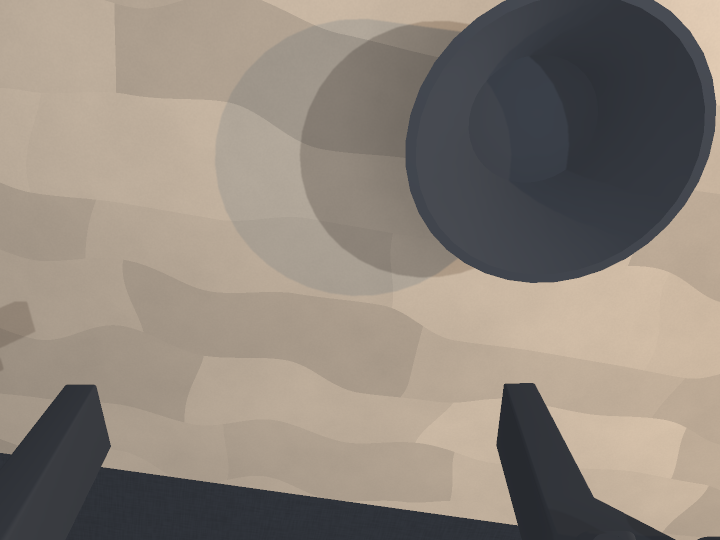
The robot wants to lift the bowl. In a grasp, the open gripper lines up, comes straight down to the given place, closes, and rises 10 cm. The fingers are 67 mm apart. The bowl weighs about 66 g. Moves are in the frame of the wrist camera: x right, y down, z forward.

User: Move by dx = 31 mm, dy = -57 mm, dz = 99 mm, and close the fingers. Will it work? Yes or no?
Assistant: No

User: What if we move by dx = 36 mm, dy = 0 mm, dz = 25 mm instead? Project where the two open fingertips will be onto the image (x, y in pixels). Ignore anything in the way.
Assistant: (326, 389) and (646, 388)

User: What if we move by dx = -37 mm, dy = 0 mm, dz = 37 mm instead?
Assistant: (4, 379) and (300, 378)

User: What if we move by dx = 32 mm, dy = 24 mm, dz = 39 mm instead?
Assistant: (310, 480) and (601, 479)
